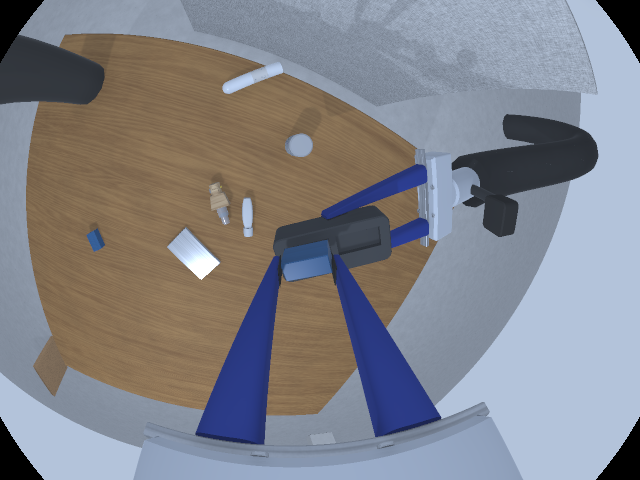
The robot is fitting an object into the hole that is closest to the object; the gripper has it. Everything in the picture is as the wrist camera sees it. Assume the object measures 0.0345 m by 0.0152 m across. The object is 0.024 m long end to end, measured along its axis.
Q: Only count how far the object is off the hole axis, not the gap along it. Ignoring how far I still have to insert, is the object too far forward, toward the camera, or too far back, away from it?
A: It's too far forward.

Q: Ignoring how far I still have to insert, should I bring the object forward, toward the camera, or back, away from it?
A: I should bring it back.

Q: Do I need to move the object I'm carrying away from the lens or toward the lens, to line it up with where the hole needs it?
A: I need to move it away from the lens.

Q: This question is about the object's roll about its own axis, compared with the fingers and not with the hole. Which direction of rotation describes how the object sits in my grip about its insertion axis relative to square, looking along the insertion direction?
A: Counterclockwise

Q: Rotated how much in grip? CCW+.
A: +14.8°

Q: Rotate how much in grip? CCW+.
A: -14.8°

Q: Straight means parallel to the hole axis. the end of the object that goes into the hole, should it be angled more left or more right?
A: left
